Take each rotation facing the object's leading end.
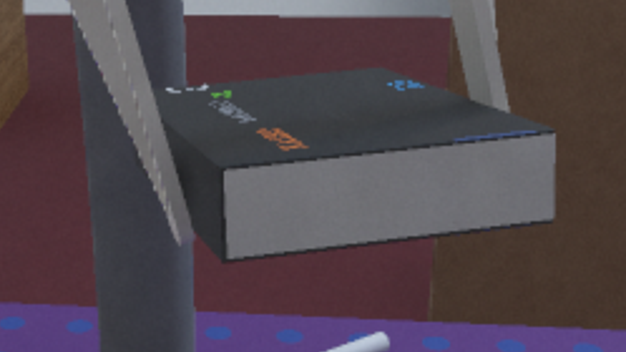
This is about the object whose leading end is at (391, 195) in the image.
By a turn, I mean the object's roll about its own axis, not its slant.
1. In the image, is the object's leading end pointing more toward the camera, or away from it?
toward

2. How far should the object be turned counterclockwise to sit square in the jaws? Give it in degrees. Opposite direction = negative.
13

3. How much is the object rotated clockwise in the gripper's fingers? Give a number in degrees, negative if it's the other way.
13
